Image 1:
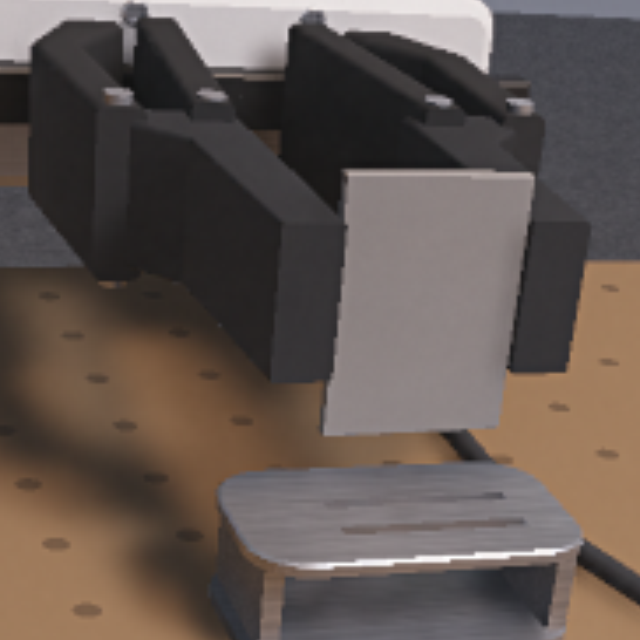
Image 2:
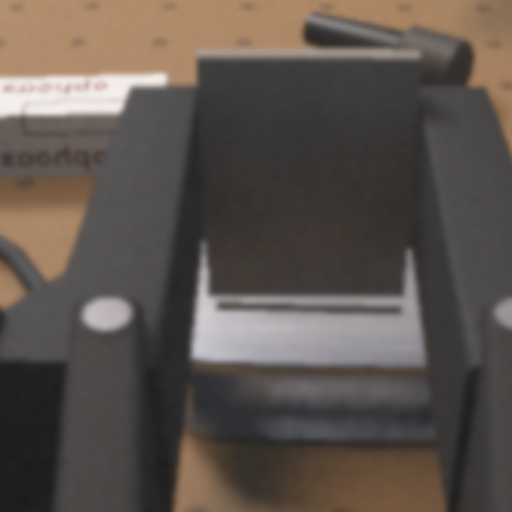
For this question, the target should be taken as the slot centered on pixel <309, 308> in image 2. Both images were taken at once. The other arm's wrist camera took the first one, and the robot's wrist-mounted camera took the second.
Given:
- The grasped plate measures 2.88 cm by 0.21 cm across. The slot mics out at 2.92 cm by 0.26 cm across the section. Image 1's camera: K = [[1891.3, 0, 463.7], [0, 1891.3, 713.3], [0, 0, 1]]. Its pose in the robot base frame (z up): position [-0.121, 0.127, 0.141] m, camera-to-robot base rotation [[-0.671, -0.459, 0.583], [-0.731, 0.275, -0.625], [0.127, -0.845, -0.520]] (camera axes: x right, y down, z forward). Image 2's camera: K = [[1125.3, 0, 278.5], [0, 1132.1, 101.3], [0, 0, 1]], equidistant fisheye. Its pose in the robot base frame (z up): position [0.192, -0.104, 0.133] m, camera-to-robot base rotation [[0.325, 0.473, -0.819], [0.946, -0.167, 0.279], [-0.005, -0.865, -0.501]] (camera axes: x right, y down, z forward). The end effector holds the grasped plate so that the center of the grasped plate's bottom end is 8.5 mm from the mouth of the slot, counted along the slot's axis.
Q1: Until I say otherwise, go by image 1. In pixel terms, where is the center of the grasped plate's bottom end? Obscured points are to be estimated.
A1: (409, 430)
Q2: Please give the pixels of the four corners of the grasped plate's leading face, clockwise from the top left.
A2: (318, 431), (492, 423), (498, 428), (323, 437)
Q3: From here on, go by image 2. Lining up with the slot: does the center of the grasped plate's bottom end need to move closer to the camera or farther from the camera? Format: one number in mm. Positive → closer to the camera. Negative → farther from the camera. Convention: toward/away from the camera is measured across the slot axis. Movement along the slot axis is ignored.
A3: -6.7
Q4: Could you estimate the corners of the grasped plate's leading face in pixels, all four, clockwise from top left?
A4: (208, 288), (403, 289), (404, 298), (207, 298)
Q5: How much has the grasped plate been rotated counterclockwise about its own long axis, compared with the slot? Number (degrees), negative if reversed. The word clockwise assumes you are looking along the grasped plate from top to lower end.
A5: 2.1
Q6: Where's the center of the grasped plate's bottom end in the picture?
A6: (306, 294)
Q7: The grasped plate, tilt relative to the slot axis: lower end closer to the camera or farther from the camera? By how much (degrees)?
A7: 0.0 deg
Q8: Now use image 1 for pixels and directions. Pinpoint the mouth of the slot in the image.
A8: (416, 500)
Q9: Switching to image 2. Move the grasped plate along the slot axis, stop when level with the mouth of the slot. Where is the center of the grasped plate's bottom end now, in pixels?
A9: (305, 337)
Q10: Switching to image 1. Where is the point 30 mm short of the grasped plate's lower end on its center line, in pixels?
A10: (433, 238)
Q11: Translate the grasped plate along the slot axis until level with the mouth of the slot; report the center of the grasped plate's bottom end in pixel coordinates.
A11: (403, 480)
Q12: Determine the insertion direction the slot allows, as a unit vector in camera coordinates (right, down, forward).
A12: [-0.13, 0.84, 0.52]
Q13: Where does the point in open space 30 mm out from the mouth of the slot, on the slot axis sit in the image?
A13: (439, 311)
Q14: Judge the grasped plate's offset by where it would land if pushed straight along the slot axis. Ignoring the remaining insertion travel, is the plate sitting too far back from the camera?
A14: Yes.
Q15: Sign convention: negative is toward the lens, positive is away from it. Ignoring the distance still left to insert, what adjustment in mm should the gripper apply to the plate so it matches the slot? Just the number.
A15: -6.3
